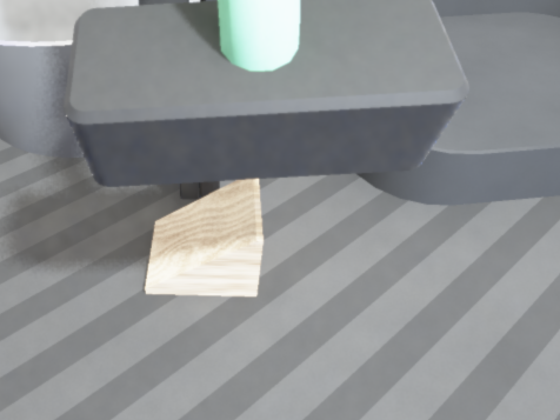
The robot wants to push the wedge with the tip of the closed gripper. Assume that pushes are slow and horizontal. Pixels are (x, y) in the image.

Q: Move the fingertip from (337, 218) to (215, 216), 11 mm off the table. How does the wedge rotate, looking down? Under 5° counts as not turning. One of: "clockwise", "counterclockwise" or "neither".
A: counterclockwise
